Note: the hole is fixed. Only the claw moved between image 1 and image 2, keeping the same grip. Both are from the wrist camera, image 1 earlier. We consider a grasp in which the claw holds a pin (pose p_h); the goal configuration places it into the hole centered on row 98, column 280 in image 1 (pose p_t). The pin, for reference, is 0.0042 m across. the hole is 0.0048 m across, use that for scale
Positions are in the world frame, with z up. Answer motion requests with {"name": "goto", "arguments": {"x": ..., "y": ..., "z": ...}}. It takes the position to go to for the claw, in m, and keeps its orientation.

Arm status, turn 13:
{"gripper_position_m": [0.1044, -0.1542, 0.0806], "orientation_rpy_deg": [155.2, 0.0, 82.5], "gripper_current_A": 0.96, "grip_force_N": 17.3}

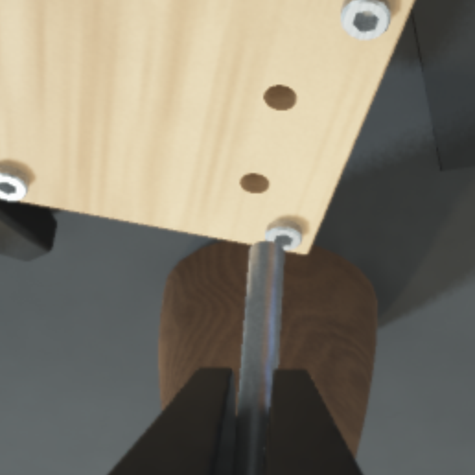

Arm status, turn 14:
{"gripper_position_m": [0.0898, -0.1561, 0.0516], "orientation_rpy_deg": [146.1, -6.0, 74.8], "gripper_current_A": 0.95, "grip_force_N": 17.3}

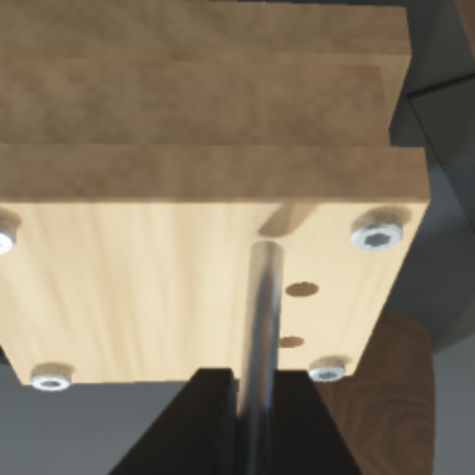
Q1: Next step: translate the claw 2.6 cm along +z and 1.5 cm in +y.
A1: {"name": "goto", "arguments": {"x": 0.0898, "y": -0.1411, "z": 0.0776}}
